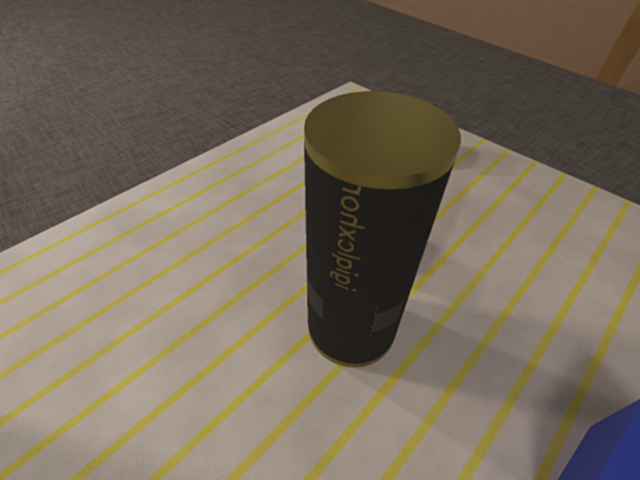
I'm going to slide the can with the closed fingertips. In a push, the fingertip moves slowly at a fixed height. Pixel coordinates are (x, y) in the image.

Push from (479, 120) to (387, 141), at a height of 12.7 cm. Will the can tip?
Yes.
